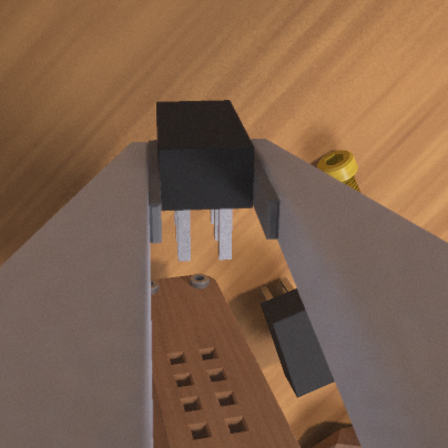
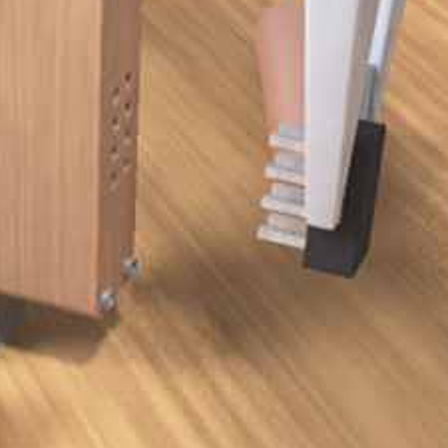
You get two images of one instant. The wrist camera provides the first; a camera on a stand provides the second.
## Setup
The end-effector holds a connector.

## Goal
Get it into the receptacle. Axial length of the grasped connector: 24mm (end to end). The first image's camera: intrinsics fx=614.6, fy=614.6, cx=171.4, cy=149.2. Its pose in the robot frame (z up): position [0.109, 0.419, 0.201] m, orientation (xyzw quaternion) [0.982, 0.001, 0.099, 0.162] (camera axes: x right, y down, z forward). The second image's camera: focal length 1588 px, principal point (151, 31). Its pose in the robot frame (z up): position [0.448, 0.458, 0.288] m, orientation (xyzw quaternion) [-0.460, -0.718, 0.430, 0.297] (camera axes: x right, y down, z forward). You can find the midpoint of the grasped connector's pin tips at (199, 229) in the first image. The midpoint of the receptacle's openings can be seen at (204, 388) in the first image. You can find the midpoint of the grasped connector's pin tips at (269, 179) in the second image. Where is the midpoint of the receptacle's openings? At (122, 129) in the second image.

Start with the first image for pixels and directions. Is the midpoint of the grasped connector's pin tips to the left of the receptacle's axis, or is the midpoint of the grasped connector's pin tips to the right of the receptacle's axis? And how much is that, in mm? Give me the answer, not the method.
left, 1.2 mm
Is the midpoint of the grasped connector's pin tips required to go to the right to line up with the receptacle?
yes
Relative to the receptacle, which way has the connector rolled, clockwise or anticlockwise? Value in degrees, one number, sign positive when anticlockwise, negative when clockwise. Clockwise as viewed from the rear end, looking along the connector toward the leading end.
-9
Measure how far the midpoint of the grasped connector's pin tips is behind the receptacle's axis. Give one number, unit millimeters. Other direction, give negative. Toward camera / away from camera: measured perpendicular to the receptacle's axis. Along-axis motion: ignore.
4.5
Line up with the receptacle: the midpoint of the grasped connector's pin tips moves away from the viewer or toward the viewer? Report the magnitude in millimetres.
toward, 4.5 mm
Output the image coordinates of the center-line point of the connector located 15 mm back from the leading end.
(199, 164)
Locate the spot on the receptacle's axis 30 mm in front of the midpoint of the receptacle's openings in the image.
(204, 273)
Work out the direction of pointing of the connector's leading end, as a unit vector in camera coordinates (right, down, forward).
[0.01, 0.95, 0.33]
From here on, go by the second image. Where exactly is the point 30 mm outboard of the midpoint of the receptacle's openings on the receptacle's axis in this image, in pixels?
(239, 155)
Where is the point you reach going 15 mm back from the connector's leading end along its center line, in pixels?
(330, 192)
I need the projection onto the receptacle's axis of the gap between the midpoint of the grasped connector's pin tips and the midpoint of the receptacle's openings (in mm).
38.0 mm
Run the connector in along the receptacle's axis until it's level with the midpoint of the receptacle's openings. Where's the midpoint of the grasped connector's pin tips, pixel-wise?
(122, 145)
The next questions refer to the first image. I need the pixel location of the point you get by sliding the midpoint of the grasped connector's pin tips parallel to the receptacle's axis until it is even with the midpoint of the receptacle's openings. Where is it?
(199, 375)
